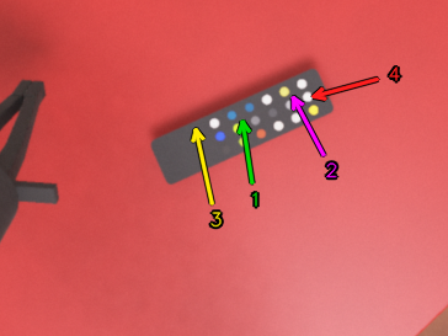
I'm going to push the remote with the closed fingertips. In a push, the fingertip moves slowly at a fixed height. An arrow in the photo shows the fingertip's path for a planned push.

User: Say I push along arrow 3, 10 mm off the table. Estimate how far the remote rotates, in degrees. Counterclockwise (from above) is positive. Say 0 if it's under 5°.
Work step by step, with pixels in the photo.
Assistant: The push goes from (212, 203) to (195, 129).
In the photo, it goes mostly up.
The center of mass is at (242, 125).
The push's line passes left of the center of mass.
Pushing up, left of the center of mass, turns it clockwise.
Answer: -25
